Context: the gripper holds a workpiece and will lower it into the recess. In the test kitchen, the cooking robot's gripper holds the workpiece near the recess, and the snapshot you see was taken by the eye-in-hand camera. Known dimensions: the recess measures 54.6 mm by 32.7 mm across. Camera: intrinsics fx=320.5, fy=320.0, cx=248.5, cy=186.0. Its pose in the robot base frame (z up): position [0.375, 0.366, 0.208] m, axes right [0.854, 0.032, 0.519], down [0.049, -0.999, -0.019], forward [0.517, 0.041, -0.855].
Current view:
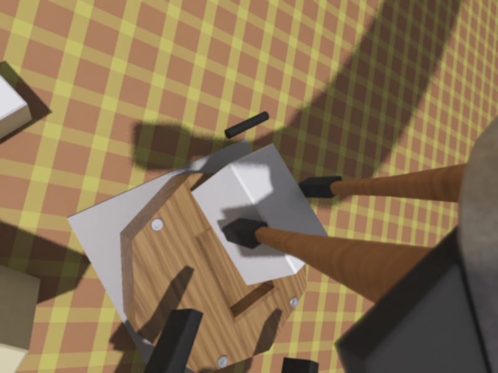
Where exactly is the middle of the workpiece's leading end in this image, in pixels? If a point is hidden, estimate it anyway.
[238, 225]
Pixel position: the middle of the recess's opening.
[240, 264]
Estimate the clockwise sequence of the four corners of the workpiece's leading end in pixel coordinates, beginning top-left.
[192, 193], [232, 173], [279, 252], [246, 283]
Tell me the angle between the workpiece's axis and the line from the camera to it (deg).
39
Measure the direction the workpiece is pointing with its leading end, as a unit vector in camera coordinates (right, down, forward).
[-0.59, 0.36, 0.72]
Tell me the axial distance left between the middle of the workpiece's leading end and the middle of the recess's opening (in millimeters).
16.9
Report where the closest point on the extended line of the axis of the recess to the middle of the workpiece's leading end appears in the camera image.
[256, 270]
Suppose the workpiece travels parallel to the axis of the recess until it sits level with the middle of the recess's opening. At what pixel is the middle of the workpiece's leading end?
[224, 222]
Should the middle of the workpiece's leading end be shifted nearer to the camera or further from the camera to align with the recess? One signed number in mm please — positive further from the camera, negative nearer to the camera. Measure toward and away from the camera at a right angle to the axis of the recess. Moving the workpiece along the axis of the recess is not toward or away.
18.1
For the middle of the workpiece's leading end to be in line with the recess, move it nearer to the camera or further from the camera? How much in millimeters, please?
18.1 mm further
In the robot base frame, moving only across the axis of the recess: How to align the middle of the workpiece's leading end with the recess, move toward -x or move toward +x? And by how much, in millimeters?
11.8 mm +x
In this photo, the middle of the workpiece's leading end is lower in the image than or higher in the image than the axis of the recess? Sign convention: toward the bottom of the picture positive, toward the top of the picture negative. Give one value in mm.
-20.5
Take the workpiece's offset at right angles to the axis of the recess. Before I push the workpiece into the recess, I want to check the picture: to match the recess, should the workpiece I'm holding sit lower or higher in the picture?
lower
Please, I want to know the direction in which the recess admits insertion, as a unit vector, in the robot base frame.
[0.00, 0.00, -1.00]
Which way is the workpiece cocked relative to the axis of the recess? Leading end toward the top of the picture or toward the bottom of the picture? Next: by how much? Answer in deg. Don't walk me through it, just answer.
22 deg down
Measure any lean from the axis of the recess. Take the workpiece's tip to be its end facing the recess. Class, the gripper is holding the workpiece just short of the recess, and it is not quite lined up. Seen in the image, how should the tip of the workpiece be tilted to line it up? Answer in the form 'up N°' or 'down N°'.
up 22°
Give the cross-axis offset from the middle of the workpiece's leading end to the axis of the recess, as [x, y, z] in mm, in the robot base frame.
[11.8, -24.7, 0.0]
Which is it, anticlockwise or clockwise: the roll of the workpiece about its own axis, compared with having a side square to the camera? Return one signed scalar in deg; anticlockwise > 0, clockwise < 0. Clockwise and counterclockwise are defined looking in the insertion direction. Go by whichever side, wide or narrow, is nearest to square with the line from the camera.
7
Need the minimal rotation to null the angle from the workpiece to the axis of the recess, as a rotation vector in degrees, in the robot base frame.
[21, -7, 0]
